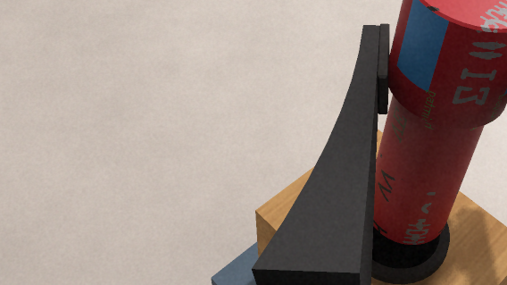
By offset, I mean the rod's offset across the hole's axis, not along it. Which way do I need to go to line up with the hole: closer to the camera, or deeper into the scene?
Closer to the camera.
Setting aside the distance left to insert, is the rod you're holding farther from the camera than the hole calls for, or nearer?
Farther
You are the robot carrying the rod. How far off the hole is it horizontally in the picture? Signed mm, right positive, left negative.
+1 mm
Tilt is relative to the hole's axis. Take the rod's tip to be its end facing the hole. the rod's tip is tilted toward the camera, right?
yes
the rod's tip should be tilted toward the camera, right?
no
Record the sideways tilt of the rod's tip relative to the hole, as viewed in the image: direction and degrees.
Left, 4°
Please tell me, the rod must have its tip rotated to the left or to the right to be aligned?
To the right.
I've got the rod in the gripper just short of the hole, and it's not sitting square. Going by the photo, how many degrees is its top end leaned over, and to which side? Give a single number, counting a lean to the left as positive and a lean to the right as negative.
-4°
